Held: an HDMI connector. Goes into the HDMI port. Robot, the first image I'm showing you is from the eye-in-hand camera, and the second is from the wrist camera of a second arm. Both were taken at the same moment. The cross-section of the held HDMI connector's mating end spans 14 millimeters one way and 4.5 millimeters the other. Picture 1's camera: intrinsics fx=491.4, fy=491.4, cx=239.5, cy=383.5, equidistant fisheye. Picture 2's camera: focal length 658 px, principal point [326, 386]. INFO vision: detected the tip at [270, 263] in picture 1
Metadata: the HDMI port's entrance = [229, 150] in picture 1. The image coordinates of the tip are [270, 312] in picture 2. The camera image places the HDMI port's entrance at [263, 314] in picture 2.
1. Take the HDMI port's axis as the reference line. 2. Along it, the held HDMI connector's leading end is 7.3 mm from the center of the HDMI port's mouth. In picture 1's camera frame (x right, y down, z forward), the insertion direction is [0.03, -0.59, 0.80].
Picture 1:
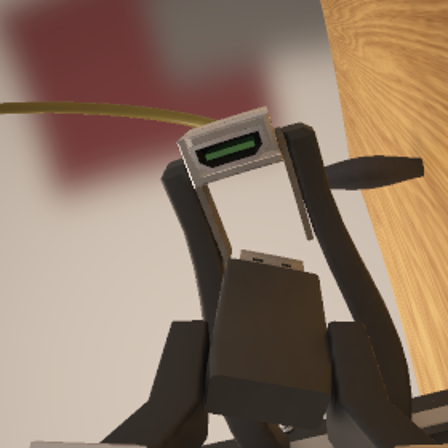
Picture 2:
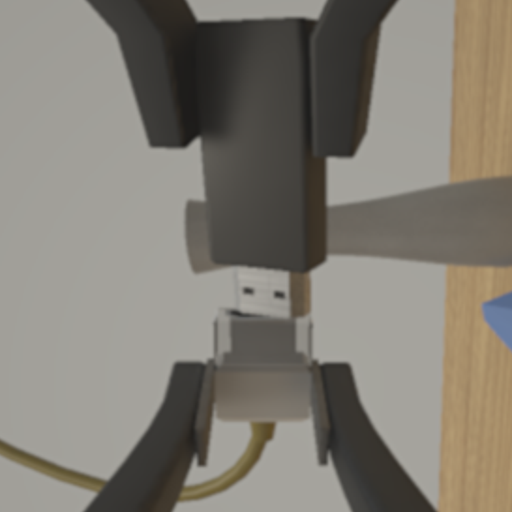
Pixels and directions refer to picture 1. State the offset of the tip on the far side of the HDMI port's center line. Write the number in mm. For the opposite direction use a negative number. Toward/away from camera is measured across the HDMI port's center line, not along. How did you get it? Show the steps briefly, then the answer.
Picture 1: tip at [270, 263], HDMI port at [229, 150]
Picture 2: tip at [270, 312], HDMI port at [263, 314]
Let g be the gap along the axis, d the offset away from picture 1's camera, and s the offset to the right in picture 1
s ≈ 10.3 mm
In picture 1 it looks 21.1 mm out along the axis: 0.17 g + 0.95 d - 0.27 s = 21.1
In picture 2 it looks 0.4 mm out along the axis: 0.97 g - 0.24 d - 0.09 s = 0.4
Solving: g = 7.3 mm, d = 23.8 mm
Final answer: 23.8

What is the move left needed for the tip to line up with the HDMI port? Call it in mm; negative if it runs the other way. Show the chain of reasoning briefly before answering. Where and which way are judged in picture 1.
Tip at [270, 263], HDMI port at [229, 150]
Gap along the axis ≈ 7.3 mm
Pushed straight in, it lands at [269, 251]
Its miss has a component of 45.3 px right
Scale that way ≈ 4.4 px/mm
Offset = 45.3 / 4.4 = 10.3 mm
Final answer: 10.3

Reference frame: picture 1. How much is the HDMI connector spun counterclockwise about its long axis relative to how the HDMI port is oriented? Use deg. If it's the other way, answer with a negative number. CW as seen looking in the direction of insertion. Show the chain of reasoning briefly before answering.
Across its tip, its midline runs from [239, 257] to [300, 268]
Matched to the HDMI port, that would run from [240, 270] to [300, 255]
So it's rolled about 28° clockwise
Final answer: -28

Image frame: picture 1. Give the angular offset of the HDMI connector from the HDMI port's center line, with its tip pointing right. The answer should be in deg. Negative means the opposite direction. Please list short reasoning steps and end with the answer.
Tip at [270, 263]
30 mm back along its center line: [268, 340]
If it were straight, that would be at [273, 329]
The difference has a component of 4.0 px left
At about 5.78 px/mm, that's 4.0 / 5.78 = 0.7 mm
Its back end leans asin(0.7 / 30) = 1° that way, so its tip points right
Final answer: 1

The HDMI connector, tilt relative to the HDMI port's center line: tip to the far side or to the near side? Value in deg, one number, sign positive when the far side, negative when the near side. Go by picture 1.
-4
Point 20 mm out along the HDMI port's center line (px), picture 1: [224, 168]
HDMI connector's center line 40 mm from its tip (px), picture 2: [260, 65]
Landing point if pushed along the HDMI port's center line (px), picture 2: [270, 350]

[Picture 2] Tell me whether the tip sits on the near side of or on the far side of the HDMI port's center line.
Near side

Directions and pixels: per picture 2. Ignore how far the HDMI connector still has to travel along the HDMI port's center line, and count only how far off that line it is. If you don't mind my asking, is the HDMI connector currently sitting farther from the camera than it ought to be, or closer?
closer
